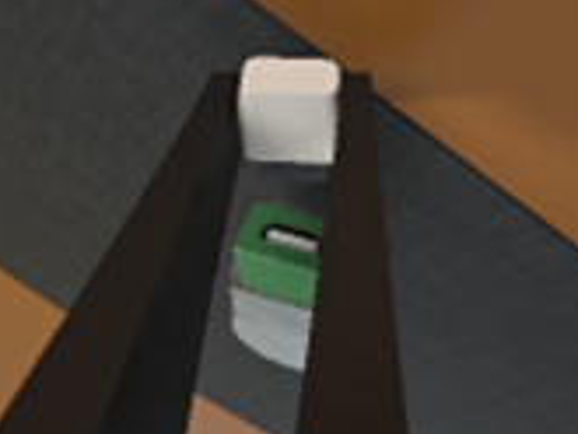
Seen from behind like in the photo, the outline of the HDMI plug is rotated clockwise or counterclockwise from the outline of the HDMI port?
counterclockwise

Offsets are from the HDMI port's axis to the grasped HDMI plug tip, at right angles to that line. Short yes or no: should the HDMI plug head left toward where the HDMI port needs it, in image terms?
Yes

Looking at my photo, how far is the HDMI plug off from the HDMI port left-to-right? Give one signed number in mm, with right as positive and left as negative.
+2 mm

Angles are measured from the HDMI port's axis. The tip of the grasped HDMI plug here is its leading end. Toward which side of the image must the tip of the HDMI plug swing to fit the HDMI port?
Right

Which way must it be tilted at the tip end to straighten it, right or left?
right
